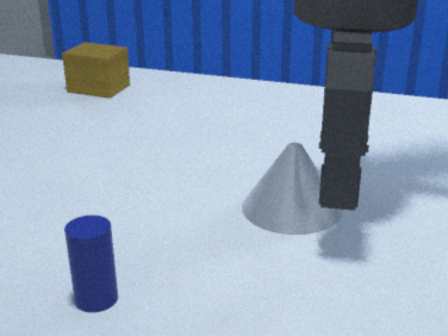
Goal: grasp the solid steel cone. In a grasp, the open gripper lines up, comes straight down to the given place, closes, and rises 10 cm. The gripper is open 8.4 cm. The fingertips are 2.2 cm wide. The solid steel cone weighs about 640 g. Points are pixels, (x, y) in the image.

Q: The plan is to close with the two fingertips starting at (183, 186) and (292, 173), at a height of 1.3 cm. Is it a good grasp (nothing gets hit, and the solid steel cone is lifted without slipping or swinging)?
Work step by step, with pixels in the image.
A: Way in: a finger hits the solid steel cone at (299, 162).
Answer: No.
